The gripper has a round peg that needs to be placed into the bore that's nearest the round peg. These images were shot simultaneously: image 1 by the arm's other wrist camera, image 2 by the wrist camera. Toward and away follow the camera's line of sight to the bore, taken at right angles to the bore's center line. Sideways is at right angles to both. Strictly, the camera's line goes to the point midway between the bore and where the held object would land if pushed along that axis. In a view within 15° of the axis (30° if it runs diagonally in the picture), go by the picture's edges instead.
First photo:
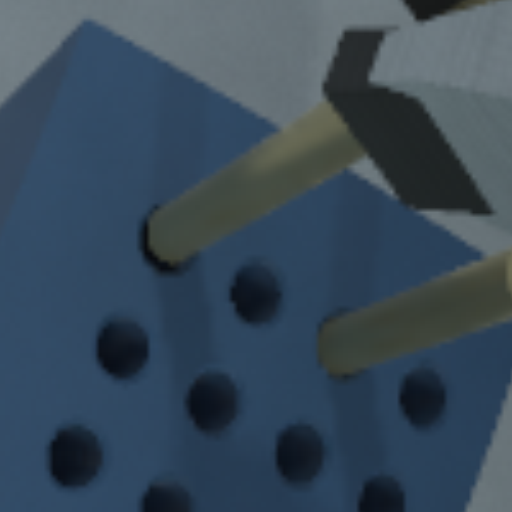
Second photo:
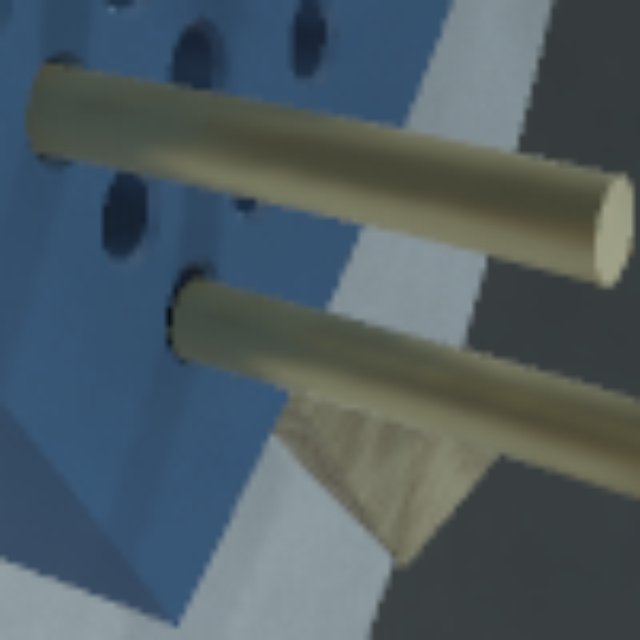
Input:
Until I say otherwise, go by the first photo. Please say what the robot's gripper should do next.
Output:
It's lined up and straight, so guide it straight in.
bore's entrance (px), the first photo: (168, 239)
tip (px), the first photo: (171, 234)
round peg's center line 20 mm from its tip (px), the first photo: (251, 186)
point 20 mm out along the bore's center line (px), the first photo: (248, 192)
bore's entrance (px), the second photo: (194, 311)
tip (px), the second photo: (192, 318)
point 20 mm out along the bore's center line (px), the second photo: (454, 383)
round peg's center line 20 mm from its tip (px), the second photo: (452, 392)
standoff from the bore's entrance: 0.000 m
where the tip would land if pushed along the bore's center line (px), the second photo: (190, 318)
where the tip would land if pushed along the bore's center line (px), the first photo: (170, 234)
